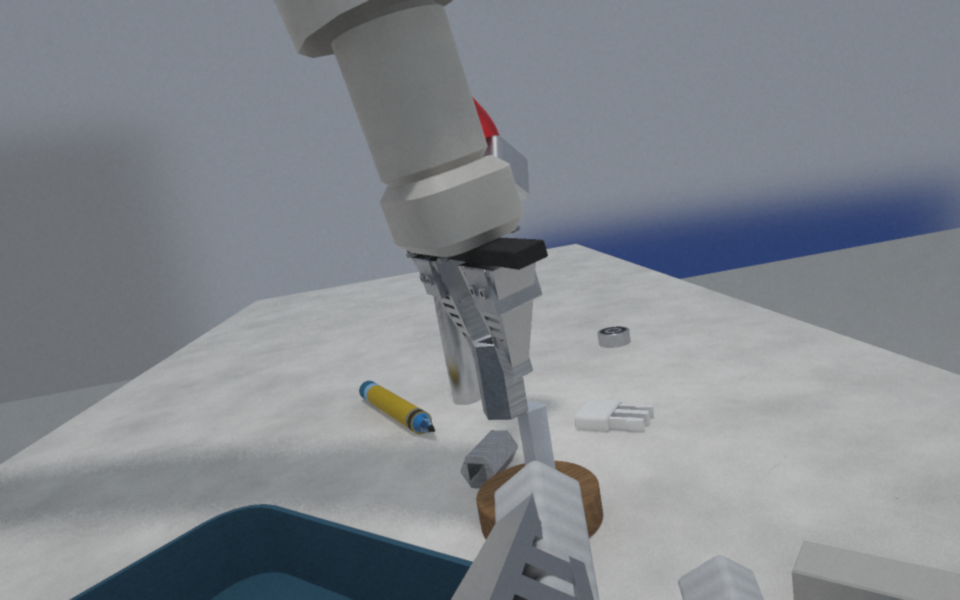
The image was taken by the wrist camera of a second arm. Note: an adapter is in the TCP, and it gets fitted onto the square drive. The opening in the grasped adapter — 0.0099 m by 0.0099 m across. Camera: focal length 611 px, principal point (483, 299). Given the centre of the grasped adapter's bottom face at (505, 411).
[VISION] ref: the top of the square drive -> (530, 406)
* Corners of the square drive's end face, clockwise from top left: (515, 406), (533, 400), (546, 405), (527, 412)
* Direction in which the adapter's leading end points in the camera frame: [0.16, 0.97, 0.18]
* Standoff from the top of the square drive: 0.1 mm
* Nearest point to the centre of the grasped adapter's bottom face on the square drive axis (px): (530, 405)
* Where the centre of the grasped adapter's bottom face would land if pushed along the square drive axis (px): (505, 412)

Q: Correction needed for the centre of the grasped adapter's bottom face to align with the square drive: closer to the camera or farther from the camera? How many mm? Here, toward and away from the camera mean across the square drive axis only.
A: 2.3 mm farther

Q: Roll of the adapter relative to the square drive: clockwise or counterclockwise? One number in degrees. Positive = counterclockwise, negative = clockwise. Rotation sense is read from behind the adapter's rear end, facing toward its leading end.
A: 13

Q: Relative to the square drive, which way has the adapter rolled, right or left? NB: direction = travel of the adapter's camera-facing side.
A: Right
